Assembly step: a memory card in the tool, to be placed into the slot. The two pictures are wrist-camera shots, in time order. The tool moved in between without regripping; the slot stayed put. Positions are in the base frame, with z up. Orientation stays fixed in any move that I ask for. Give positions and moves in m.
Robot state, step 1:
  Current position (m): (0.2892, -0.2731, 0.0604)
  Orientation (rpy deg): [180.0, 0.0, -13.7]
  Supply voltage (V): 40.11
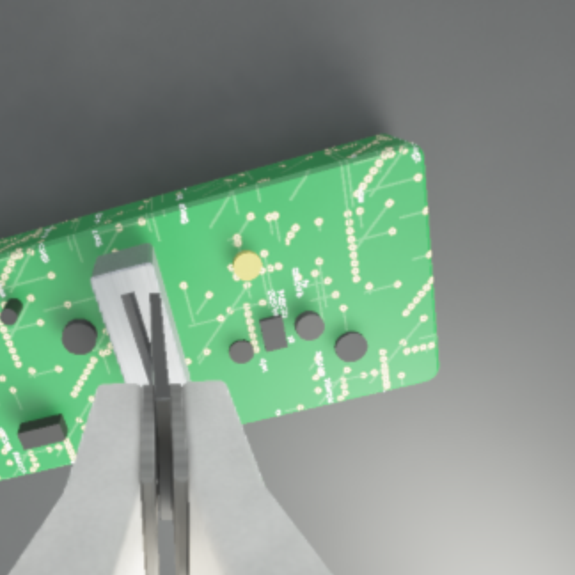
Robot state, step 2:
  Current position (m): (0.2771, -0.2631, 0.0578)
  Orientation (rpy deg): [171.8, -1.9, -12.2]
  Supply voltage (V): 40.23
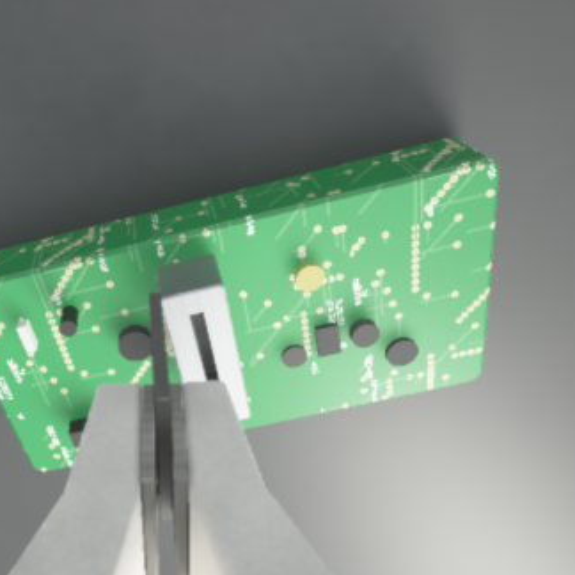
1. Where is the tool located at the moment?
(0.2771, -0.2631, 0.0578)

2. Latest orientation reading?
[171.8, -1.9, -12.2]

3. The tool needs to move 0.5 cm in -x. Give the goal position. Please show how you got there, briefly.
Now at (0.2771, -0.2631, 0.0578)
Move by (-0.0050, 0.0000, 0.0000)
x: 0.2771 - 0.0050 = 0.2721
y: -0.2631 + 0.0000 = -0.2631
z: 0.0578 + 0.0000 = 0.0578
Final answer: (0.2721, -0.2631, 0.0578)
